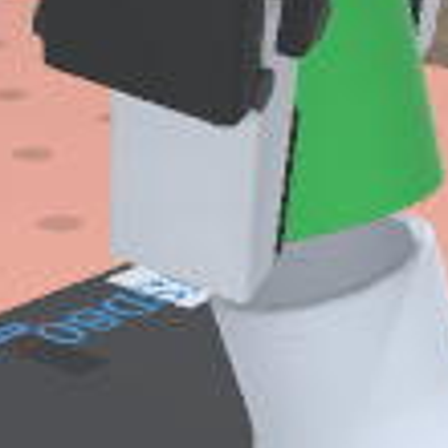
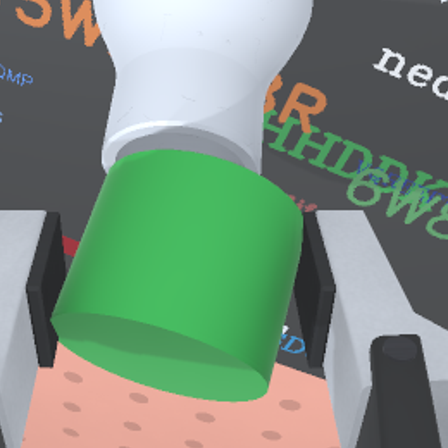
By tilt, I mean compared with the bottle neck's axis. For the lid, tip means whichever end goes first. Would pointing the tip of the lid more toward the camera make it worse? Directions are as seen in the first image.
Yes

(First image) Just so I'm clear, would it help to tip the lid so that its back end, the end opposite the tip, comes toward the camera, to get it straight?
Yes

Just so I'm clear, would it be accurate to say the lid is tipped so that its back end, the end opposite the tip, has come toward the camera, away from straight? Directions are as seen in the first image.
No

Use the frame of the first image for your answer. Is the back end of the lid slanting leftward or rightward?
It slants rightward.

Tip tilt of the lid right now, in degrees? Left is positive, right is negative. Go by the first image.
+5°

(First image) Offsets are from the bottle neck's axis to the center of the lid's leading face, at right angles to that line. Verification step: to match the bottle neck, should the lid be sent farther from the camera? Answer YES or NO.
YES

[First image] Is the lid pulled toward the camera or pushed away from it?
pulled
